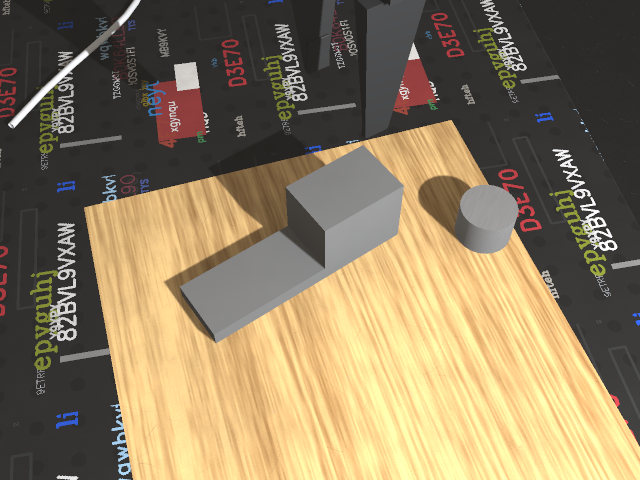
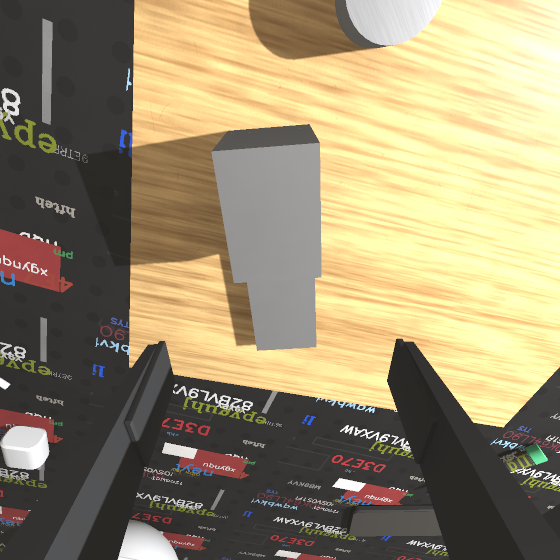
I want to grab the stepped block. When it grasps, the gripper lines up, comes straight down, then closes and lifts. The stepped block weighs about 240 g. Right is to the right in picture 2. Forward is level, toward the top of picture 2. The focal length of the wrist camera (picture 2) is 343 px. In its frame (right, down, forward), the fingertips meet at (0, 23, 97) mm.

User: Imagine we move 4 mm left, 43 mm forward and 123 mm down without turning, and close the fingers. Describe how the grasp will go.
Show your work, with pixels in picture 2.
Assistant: Open fingertips: (212, 130) and (330, 128)
Their height above the table: 29 mm
Way in: clear.
The fingers overlap it by 31 mm from their tips.
Width at the pads: 48 mm
Once gripped, the pads press on it head-on.
Weight: about 240 g
Center of mass: (275, 227), 53 mm horizontally from the middle of where it's gripped
The pads can hold that.
Answer: It's held firmly, and lifts cleanly.

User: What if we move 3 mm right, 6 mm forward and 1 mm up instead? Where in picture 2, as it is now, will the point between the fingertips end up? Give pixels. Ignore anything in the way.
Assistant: (292, 349)

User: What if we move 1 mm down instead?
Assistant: (280, 358)

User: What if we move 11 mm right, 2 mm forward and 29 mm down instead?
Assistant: (312, 297)

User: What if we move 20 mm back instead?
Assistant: (280, 407)

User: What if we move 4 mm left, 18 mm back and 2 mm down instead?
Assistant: (269, 396)

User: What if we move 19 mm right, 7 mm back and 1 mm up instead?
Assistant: (345, 380)

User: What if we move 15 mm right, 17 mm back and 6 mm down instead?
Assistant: (326, 384)

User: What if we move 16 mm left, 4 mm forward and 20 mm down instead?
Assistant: (231, 308)
